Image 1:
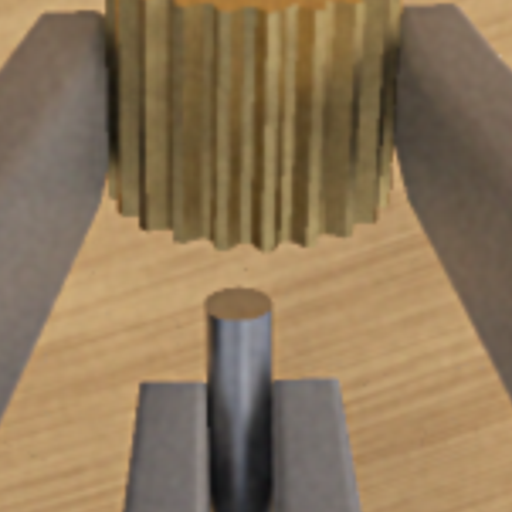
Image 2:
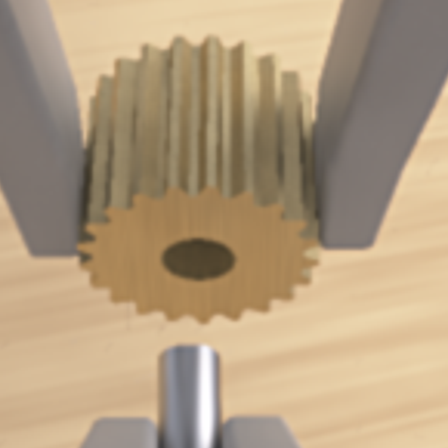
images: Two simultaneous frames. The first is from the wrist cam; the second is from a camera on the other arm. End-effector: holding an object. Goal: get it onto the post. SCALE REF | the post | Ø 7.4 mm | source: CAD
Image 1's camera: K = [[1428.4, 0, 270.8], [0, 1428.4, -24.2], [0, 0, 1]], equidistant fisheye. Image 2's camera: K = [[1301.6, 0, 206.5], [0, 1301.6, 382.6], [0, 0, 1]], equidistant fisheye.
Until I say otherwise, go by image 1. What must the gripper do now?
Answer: Shift the object 1 mm left. Then guide it straight on.
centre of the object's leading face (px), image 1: [249, 188]
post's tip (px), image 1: [238, 303]
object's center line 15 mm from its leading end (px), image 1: [252, 52]
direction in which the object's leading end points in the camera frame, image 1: [-0.03, 0.96, 0.27]
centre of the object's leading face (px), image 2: [198, 260]
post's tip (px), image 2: [188, 359]
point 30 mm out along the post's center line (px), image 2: [186, 155]
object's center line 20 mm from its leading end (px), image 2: [200, 133]
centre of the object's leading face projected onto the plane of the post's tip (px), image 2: [200, 359]
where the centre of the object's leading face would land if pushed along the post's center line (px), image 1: [250, 303]

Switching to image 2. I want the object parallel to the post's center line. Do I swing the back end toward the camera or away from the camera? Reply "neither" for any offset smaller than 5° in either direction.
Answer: neither

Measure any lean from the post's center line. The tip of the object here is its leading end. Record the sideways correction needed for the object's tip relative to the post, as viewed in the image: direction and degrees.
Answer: Right, 2°
